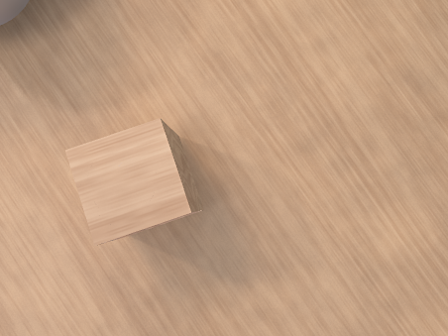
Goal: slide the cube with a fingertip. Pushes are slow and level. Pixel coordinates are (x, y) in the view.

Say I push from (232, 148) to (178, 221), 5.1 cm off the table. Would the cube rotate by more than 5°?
Yes
